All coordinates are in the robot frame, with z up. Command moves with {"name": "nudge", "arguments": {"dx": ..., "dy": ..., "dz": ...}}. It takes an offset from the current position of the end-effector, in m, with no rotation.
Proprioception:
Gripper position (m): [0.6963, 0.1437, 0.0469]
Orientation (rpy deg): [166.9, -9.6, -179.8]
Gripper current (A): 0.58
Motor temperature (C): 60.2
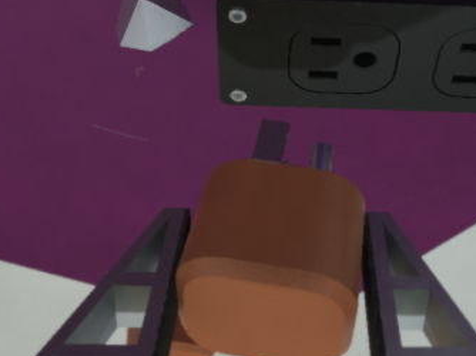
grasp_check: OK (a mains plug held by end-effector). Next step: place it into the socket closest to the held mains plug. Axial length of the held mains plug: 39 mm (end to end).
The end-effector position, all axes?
[0.6963, 0.1437, 0.0469]
